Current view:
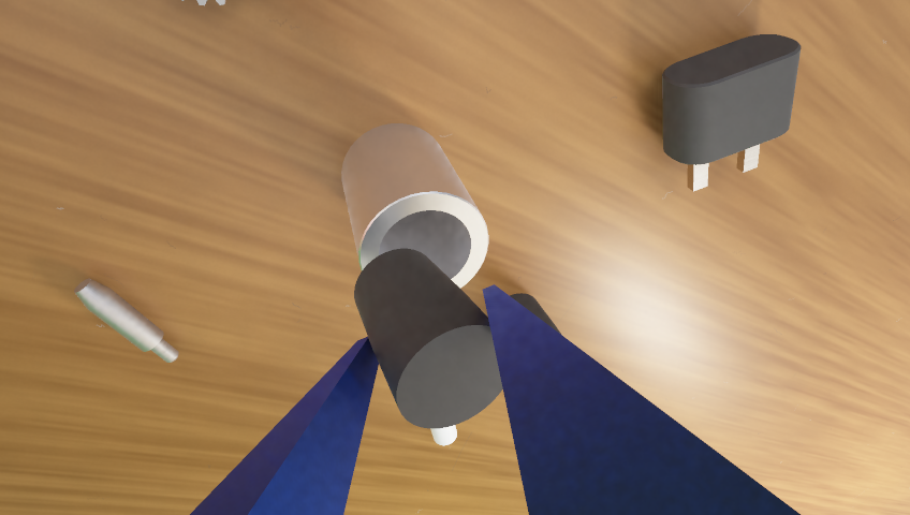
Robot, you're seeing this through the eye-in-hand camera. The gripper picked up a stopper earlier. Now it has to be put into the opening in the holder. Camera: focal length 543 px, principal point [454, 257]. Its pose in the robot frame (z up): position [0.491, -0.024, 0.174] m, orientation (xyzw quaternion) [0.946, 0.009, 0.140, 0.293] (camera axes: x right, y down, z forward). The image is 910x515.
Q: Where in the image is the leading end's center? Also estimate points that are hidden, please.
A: [396, 287]
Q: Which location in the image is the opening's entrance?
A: [425, 251]
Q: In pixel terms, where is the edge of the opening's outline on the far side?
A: [436, 286]
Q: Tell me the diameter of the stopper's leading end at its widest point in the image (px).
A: 87 px
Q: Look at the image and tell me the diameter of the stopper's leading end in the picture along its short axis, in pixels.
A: 68 px
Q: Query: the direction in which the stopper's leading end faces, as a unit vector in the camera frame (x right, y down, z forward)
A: [-0.42, -0.47, 0.78]
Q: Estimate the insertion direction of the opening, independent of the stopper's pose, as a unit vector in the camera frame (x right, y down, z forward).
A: [-0.26, -0.56, 0.79]
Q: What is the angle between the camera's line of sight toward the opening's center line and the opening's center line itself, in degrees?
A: 36°
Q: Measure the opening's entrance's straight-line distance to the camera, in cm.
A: 15.4 cm
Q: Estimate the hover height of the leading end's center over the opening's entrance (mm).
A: 10.5 mm
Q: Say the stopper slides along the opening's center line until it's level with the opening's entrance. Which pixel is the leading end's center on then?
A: [389, 264]
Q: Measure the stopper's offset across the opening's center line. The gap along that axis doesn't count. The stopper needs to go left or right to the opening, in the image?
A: Right
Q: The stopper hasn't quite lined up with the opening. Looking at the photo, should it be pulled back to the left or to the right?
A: It should be pulled back to the right.
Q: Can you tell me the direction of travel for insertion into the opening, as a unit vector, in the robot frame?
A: [0.00, 0.00, -1.00]
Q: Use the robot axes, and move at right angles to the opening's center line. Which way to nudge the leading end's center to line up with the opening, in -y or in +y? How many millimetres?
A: +y, 3.5 mm
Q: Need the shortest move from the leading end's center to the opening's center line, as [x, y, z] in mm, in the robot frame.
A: [10.1, 3.5, 0.0]
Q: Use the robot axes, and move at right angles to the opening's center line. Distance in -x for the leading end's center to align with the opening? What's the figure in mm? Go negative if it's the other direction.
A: -10.1
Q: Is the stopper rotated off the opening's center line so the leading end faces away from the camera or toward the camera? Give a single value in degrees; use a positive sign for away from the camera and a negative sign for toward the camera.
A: 2
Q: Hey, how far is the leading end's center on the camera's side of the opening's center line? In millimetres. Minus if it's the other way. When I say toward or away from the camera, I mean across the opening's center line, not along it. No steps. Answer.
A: -0.2
